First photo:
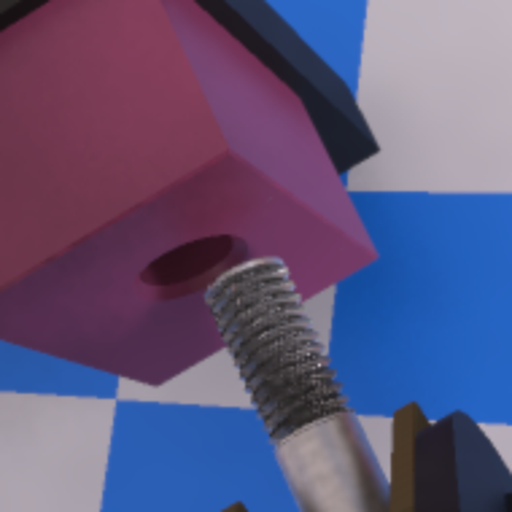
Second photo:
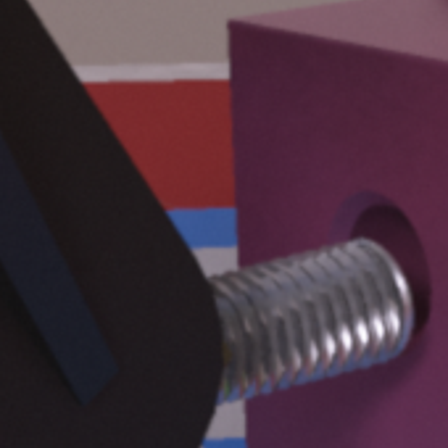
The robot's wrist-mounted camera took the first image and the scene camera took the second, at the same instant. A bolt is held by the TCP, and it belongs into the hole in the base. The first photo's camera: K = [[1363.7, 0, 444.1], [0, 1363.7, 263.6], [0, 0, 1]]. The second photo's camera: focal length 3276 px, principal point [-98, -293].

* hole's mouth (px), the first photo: [191, 268]
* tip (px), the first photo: [243, 277]
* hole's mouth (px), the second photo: [378, 274]
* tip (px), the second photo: [377, 298]
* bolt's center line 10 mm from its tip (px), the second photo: [250, 331]
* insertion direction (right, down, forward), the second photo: [0.86, -0.08, 0.50]
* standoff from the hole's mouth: 3.2 mm
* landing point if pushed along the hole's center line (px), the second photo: [416, 290]
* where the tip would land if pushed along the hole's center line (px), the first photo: [229, 247]
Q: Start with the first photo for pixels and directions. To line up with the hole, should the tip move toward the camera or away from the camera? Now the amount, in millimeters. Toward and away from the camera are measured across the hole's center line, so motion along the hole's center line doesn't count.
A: away, 0.9 mm
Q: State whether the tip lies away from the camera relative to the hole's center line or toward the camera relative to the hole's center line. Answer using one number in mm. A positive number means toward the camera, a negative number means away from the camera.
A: 0.9
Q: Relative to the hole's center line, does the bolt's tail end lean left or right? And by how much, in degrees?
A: 0°
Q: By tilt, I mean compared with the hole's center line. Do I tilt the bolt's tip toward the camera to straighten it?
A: No.
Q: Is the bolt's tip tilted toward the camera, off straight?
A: Yes.
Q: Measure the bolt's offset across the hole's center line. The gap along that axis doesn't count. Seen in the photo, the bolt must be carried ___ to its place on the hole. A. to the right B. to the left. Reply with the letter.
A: B
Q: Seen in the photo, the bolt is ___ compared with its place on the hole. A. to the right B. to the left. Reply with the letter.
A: A
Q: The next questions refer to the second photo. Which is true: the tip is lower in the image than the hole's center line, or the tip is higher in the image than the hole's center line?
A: lower
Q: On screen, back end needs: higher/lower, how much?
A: Higher, 2°
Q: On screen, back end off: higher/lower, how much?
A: Lower, 2°
